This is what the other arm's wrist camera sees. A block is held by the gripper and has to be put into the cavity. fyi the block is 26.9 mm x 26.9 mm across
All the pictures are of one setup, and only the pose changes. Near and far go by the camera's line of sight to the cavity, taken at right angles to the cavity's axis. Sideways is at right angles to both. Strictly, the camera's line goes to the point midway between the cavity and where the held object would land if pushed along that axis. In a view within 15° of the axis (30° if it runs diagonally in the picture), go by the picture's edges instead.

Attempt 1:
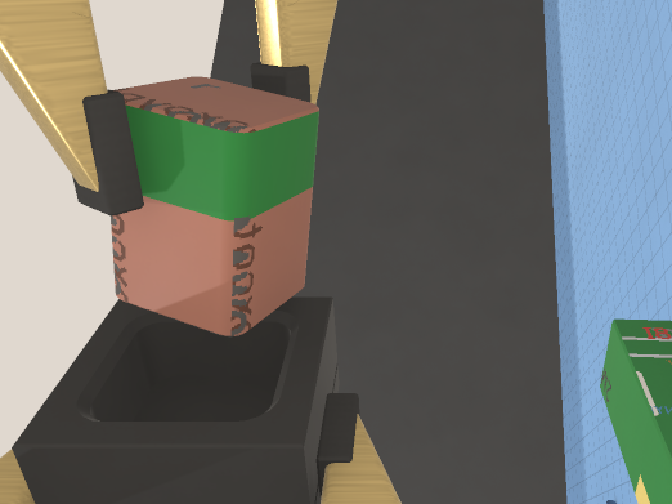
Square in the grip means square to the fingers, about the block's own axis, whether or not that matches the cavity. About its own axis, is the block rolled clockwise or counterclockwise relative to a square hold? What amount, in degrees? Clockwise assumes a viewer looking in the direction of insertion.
Counterclockwise, 18.6 degrees

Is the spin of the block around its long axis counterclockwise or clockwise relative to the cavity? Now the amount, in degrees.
Clockwise, 20.8 degrees

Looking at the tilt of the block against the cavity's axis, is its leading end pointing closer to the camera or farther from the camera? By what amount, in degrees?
Closer, 0.1 degrees

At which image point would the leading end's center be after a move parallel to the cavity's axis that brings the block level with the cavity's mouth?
(219,314)

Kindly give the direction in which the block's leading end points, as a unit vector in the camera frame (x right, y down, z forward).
[-0.15, 0.87, 0.47]

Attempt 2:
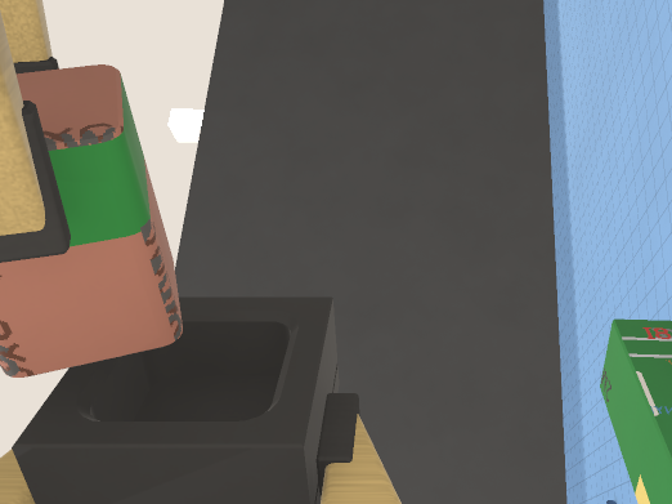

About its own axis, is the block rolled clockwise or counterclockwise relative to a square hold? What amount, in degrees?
Clockwise, 2.1 degrees

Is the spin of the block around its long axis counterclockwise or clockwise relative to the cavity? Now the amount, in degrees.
Counterclockwise, 19.5 degrees

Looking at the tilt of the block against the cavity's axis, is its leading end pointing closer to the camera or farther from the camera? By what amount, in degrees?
Farther, 8.1 degrees

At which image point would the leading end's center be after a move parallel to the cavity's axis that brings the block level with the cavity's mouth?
(111,359)

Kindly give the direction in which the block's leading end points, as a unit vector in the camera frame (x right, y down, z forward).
[0.00, 0.76, 0.65]
